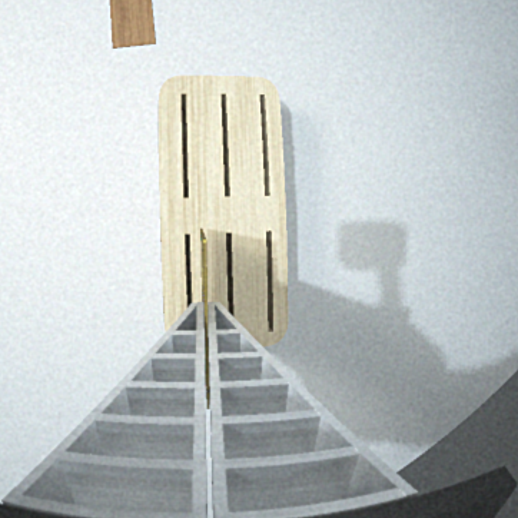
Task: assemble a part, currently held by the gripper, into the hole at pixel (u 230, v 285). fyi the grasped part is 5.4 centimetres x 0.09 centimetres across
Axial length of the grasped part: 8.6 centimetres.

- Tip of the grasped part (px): (202, 281)
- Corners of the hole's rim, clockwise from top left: (225, 232), (231, 232), (234, 335), (228, 335)
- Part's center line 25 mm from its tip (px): (203, 290)
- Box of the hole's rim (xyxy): [225, 232, 234, 335]
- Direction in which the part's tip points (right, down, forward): [-0.03, 0.08, 1.00]

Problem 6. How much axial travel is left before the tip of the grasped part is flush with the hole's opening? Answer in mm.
Unclear from nearly end-on: about 0 to 12 mm. A look from the side would settle it.
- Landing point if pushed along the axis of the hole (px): (200, 279)

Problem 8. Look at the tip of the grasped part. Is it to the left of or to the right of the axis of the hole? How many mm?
15.7 mm left

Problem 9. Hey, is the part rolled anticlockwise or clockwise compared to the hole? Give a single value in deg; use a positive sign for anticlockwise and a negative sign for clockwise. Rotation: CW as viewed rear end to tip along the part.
-1

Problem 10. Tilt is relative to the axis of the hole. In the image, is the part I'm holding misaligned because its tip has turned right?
Yes

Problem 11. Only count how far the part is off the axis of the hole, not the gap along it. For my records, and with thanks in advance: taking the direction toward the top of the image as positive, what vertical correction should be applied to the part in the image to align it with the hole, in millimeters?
-3.8 mm
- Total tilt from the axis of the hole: 6 degrees
